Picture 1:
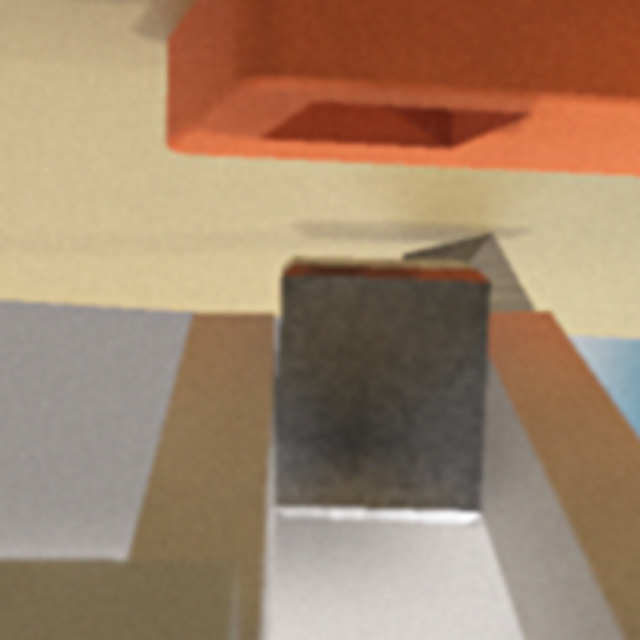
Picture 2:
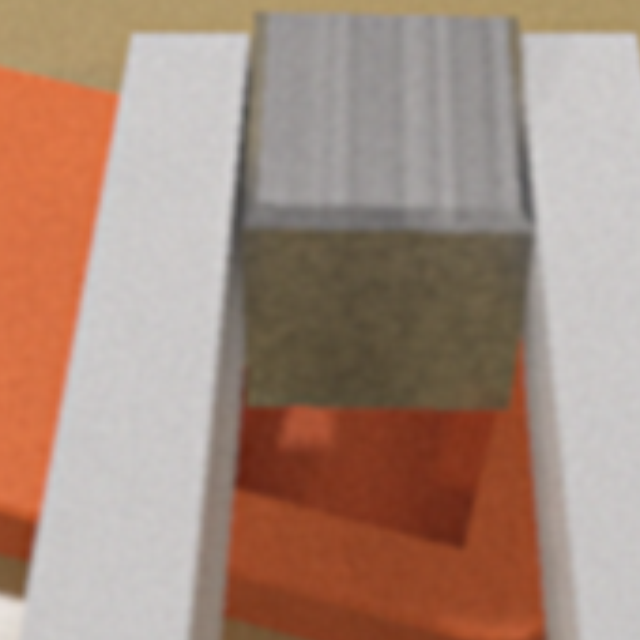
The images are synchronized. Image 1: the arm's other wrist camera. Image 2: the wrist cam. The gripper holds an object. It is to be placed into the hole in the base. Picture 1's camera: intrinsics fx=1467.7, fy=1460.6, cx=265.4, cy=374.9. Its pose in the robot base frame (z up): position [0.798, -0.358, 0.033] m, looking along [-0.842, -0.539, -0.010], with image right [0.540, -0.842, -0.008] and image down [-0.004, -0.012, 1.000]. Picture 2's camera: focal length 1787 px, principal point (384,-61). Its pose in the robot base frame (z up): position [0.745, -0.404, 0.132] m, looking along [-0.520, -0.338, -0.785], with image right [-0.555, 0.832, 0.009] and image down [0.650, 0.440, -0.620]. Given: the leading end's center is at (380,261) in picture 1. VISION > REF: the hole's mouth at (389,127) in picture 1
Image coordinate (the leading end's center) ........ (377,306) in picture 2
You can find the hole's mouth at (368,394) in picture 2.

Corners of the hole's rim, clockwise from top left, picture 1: (257,139), (313,100), (535,113), (452,149)
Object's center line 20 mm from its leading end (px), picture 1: (371,491)
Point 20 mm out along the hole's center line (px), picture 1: (387,363)
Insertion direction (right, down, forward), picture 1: [0.01, -1.00, 0.01]
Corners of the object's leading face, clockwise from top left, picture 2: (272,215), (482,219), (492,405), (262,401)
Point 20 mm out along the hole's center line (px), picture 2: (369,261)
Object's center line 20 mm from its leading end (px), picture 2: (388,114)
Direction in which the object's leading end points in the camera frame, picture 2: [-0.03, 0.72, 0.70]
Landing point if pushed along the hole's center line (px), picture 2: (376,377)
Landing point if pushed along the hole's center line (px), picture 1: (381,130)

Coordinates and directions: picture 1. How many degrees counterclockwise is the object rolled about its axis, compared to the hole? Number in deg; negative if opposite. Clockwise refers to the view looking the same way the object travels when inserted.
15

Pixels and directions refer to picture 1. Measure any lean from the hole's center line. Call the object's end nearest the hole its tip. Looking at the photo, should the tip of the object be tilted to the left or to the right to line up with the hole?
To the left.

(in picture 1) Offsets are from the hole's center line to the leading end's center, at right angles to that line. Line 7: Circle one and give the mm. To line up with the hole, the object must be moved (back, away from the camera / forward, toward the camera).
Forward, toward the camera, 1 mm

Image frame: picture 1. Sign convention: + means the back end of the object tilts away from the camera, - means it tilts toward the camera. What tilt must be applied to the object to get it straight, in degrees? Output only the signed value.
-7

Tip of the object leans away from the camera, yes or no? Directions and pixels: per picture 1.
No

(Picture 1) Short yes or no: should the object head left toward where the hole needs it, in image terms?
No

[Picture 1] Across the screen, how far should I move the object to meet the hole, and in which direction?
1 mm to the right
